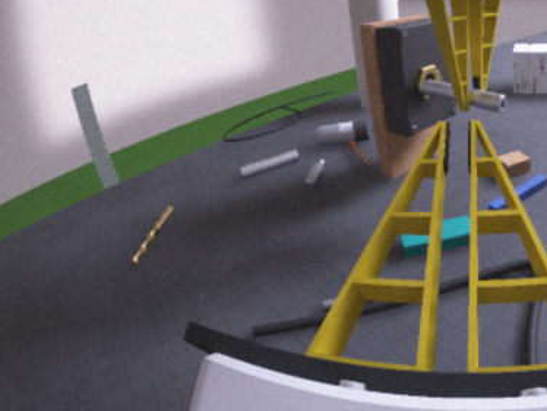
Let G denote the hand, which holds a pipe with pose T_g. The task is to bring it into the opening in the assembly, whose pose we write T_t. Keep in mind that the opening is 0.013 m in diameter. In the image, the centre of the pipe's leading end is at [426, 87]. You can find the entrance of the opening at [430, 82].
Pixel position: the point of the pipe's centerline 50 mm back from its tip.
[484, 100]
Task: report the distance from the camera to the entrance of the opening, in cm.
27.6 cm
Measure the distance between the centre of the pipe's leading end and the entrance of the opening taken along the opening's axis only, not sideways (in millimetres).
5 mm
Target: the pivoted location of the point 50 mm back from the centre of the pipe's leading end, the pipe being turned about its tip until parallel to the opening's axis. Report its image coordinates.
[480, 96]
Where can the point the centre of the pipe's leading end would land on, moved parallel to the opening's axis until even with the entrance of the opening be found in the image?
[422, 86]
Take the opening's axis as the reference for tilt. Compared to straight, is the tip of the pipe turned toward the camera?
Yes
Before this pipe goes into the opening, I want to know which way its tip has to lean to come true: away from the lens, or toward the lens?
Away from the lens
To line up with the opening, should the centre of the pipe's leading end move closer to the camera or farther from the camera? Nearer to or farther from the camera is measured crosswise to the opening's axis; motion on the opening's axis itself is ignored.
farther
